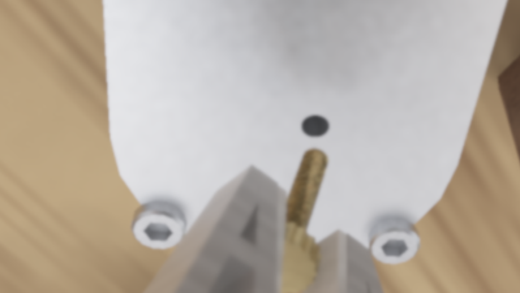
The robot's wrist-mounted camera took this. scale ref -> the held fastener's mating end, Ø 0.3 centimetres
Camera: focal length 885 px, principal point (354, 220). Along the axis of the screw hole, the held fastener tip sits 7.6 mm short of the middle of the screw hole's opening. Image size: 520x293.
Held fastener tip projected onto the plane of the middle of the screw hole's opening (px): (314, 115)
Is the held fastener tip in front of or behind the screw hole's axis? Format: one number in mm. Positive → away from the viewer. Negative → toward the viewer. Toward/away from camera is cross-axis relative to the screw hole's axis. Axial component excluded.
-1.6
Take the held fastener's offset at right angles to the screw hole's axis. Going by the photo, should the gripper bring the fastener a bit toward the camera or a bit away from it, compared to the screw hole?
A bit away from the camera, 1.6 mm.
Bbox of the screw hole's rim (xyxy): [300, 114, 329, 137]
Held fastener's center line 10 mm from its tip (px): (295, 218)
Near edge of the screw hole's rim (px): (314, 114)
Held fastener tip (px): (315, 158)
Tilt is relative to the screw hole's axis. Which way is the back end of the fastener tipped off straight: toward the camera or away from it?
The back end is tipped toward the camera.
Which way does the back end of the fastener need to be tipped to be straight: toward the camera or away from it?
The back end needs to be tipped away from the camera.
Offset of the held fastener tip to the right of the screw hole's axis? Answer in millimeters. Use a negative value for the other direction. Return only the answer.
0.0
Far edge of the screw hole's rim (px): (315, 137)
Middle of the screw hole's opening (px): (315, 126)
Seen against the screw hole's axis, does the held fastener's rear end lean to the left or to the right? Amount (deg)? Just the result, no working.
Left, 13°
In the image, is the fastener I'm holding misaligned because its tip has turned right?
Yes
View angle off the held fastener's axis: 39°
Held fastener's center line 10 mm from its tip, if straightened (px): (318, 223)
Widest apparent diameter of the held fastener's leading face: 28 px
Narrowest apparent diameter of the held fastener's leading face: 22 px
